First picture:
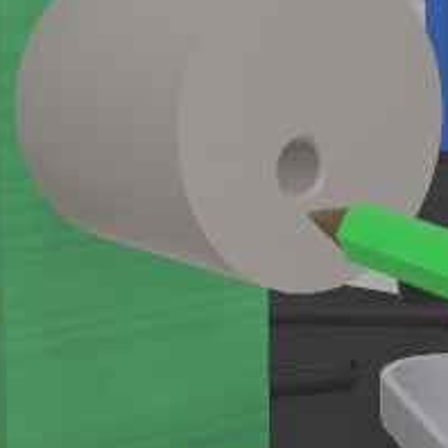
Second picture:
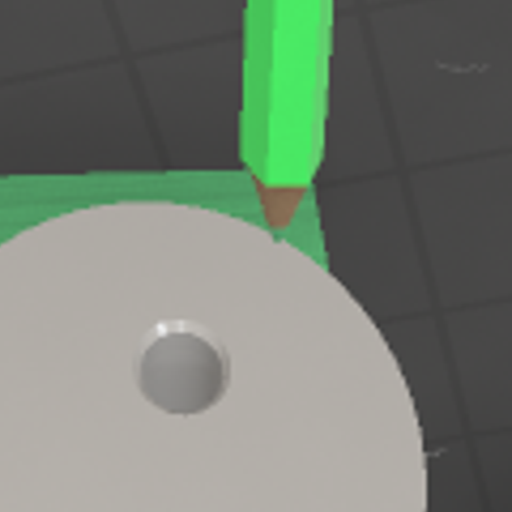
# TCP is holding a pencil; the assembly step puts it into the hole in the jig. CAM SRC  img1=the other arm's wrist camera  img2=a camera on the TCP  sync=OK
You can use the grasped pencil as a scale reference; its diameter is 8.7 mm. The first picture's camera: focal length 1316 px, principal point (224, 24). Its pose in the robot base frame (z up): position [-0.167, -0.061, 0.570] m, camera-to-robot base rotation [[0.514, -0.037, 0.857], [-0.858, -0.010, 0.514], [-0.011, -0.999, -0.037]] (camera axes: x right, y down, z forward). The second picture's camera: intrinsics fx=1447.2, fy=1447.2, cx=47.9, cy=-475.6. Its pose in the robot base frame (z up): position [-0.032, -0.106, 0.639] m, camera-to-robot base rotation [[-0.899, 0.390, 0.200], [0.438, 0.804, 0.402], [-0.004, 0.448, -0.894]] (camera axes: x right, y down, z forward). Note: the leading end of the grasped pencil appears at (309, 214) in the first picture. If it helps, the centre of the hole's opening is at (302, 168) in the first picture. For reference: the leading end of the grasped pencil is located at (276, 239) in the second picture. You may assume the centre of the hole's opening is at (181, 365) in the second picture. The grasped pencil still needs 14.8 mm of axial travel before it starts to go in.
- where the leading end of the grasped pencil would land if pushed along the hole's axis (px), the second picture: (273, 327)

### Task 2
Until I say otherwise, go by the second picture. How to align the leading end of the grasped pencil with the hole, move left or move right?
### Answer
left

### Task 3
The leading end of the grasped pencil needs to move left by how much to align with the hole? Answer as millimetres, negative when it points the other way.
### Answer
10.0
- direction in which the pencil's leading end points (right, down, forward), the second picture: [0.02, 0.92, 0.38]
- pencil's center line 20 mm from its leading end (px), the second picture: (284, 95)
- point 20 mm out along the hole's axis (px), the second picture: (181, 244)

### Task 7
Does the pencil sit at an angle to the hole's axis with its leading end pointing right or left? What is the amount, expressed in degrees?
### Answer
1° left
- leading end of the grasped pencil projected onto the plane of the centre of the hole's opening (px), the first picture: (250, 200)

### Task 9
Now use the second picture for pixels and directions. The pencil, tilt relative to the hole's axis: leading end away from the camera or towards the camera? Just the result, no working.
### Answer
towards

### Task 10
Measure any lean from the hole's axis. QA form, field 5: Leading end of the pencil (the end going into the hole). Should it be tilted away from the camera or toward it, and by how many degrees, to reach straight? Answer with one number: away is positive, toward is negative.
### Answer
4°

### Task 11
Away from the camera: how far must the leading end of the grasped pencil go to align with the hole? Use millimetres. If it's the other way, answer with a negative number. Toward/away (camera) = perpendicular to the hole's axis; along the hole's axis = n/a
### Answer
-5.5
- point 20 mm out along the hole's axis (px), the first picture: (385, 183)
